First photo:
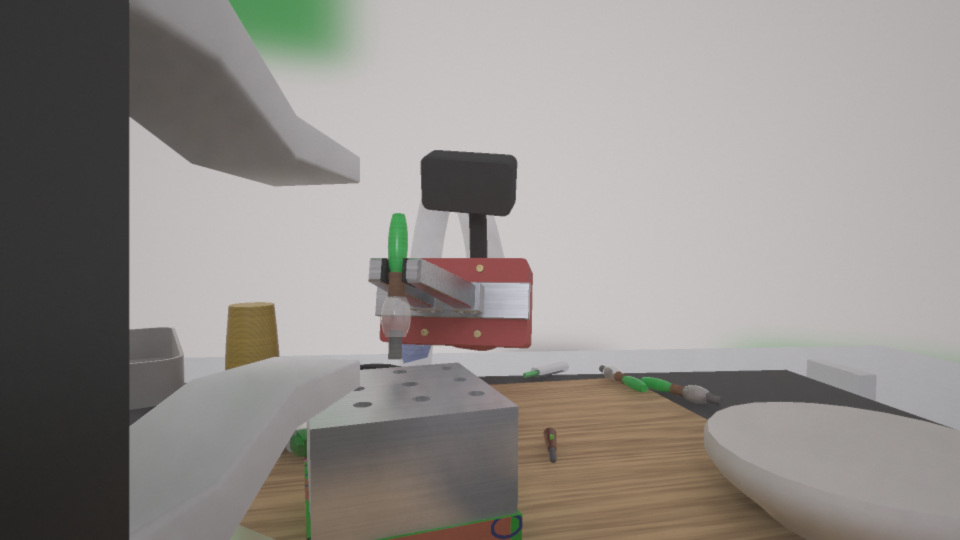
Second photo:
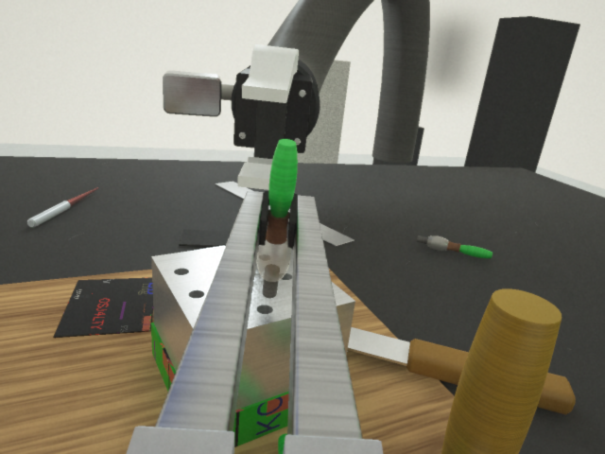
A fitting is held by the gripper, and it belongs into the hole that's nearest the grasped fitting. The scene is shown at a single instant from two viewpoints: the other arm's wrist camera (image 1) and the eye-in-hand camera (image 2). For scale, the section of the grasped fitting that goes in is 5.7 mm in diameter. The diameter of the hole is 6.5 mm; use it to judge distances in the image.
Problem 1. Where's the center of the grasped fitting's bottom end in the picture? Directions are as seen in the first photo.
(394, 359)
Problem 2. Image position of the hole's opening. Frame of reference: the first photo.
(399, 371)
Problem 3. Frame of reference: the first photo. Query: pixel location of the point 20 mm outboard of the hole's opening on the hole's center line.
(399, 325)
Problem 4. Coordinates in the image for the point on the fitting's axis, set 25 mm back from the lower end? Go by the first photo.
(396, 300)
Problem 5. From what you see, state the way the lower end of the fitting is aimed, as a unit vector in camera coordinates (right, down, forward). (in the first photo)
[0.00, 0.99, -0.14]
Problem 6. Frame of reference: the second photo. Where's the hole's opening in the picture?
(264, 309)
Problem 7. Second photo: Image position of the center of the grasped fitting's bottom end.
(269, 293)
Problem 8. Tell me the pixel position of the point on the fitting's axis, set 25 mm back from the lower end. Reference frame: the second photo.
(275, 241)
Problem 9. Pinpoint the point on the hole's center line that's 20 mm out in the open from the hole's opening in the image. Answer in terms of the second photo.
(268, 263)
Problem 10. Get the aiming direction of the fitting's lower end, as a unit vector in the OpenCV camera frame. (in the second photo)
[-0.13, 0.83, 0.54]
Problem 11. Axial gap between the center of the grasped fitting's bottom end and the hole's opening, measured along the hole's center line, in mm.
5.9 mm
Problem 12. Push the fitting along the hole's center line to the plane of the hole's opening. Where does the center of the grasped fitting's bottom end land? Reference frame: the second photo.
(268, 306)
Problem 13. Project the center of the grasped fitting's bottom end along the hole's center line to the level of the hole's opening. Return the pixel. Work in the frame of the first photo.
(395, 373)
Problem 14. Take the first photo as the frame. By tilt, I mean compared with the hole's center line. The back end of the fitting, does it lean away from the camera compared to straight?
Yes
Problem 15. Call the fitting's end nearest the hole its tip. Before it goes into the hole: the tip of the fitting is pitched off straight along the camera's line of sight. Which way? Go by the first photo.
Toward the lens
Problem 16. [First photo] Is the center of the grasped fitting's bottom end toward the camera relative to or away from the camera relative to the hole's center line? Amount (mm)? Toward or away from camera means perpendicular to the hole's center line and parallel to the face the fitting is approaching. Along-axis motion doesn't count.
1.8 mm toward
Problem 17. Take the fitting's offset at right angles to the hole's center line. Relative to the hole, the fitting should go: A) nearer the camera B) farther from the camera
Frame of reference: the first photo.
B
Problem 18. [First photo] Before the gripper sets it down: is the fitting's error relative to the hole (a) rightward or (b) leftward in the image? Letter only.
b
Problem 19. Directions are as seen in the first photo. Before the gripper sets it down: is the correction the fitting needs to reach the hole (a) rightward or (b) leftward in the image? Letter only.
a
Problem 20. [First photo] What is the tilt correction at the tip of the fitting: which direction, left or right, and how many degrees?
Right, 1.9°
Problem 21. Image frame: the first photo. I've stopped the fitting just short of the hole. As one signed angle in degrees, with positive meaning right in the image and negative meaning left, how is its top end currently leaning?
1.9°
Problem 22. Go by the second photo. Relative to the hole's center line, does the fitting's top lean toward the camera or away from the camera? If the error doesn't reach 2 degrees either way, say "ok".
toward
